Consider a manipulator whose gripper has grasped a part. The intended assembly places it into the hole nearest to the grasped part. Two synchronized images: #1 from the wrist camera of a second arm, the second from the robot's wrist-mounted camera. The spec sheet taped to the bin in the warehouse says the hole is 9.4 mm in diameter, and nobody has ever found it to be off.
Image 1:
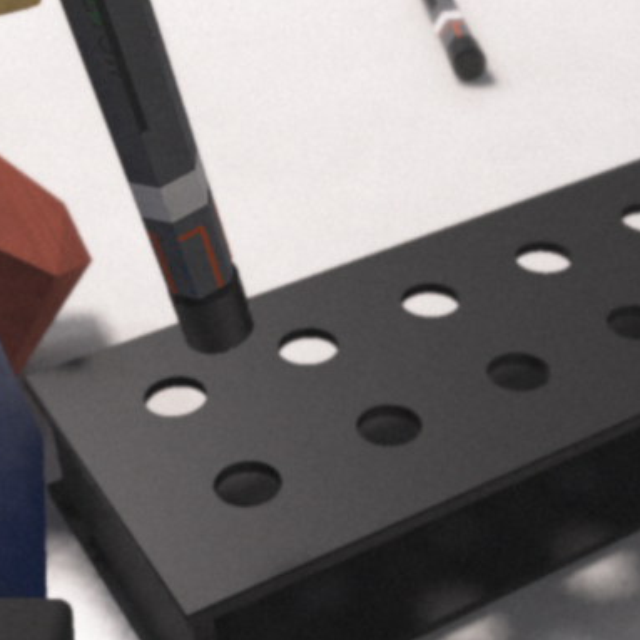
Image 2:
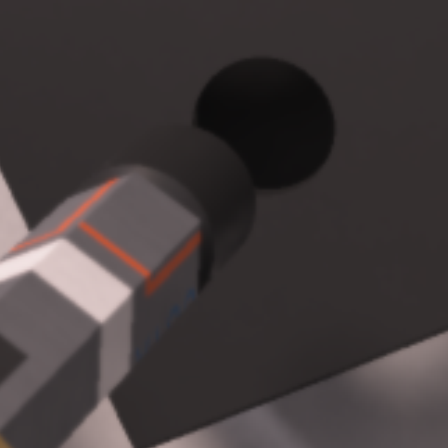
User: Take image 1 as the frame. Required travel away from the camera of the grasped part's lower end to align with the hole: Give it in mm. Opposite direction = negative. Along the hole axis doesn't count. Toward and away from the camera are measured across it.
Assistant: -0.5

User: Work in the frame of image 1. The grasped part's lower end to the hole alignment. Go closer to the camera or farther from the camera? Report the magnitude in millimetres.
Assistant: closer, 0.5 mm

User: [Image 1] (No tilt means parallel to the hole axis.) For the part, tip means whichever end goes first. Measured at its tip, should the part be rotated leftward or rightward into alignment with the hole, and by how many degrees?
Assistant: Leftward, 10°

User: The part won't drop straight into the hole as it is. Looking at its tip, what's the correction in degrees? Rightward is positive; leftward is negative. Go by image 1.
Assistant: -10°

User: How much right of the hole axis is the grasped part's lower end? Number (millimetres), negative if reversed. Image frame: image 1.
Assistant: -1.6

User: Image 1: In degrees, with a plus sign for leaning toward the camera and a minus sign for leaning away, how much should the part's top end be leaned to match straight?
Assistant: -7°

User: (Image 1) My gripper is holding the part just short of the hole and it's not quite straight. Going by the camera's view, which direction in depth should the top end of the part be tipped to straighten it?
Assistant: Away from the camera

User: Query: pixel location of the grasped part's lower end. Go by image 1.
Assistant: [221, 334]

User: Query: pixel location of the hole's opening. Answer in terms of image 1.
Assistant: [247, 483]

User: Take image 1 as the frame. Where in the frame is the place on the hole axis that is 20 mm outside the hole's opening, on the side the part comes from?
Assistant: [237, 365]

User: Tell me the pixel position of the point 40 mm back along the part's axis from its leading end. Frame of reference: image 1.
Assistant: [125, 56]

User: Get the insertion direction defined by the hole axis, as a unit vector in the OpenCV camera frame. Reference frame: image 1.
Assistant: [0.06, 0.79, 0.61]

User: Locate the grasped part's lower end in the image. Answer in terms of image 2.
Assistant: [187, 191]

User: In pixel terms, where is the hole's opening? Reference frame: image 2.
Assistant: [263, 126]

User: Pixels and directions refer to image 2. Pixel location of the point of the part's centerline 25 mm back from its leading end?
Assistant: [37, 341]

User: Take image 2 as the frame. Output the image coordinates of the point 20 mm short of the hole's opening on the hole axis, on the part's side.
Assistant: [225, 185]

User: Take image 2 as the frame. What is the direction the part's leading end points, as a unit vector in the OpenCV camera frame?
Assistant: [0.46, -0.24, 0.86]

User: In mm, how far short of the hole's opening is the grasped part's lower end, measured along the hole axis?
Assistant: 24.7 mm

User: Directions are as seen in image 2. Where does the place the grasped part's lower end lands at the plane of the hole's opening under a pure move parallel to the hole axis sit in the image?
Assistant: [238, 118]

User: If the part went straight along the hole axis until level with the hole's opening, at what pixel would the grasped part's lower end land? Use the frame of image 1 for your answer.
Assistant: [235, 481]

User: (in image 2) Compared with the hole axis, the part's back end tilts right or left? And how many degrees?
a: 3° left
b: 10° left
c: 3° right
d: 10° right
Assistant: b
